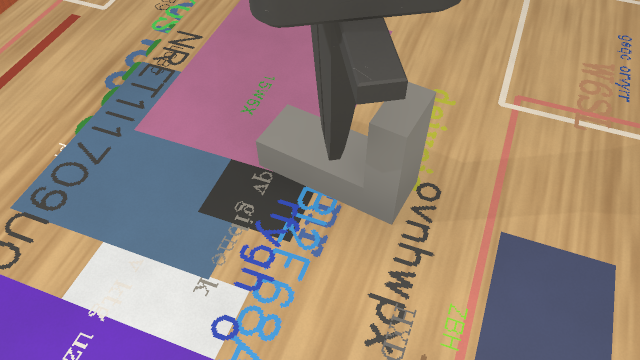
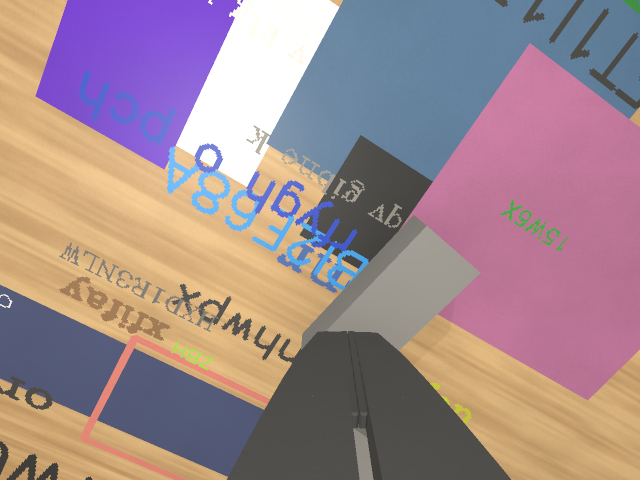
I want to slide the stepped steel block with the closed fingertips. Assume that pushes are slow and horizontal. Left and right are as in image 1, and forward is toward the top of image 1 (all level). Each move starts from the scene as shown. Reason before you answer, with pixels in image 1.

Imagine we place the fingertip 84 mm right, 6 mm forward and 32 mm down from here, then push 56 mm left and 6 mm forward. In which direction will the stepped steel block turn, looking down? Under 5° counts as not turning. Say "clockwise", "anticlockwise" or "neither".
Center of mass: [355, 155]
Path: [515, 181] to [389, 170]
The line of the push goes through the center of mass.
That leaves almost no lever to turn it.
Answer: neither

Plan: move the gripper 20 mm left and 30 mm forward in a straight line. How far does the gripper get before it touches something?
Path of the gripper's tip: [330, 144] to [284, 93]
Height above the table: 41 mm to 41 mm
Nothing is in the way.
Answer: All the way
